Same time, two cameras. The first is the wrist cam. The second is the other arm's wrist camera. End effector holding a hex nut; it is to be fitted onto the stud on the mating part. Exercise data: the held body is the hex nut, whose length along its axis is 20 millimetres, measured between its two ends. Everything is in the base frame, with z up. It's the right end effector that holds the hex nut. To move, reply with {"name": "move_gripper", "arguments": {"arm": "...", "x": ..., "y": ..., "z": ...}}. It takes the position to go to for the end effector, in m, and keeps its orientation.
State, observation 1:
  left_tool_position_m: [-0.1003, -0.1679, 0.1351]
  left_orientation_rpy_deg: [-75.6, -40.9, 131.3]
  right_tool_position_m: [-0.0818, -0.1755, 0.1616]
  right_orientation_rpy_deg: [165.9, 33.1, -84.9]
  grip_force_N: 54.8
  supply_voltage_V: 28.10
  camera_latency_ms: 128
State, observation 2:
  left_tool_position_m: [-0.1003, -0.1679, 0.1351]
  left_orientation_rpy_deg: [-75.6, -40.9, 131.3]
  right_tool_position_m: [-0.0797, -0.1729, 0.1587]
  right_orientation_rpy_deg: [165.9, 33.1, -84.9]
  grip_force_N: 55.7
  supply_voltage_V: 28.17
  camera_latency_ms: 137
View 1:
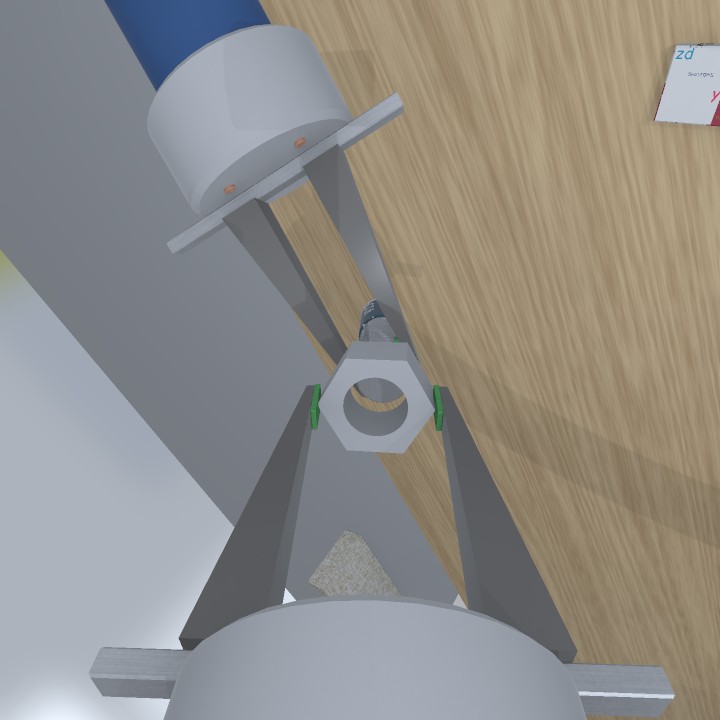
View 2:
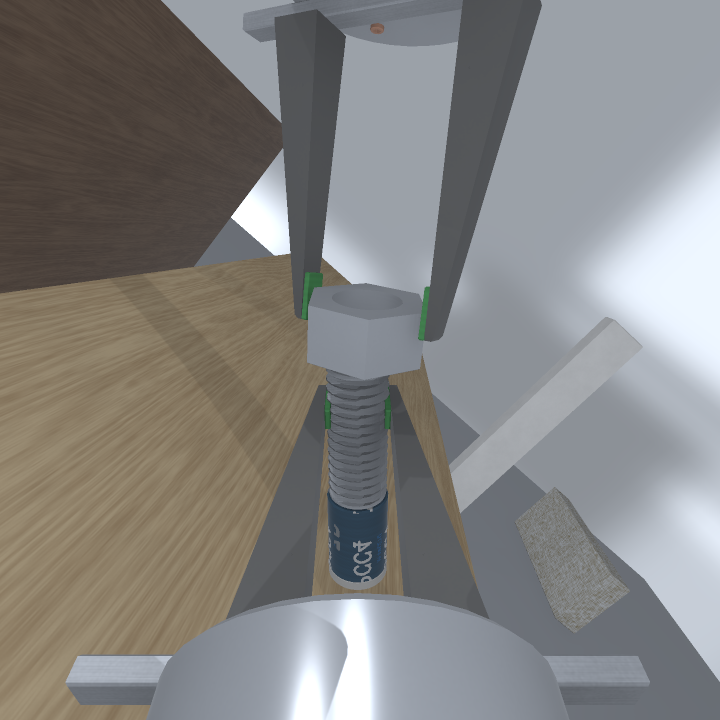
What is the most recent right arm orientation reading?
[165.9, 33.1, -84.9]
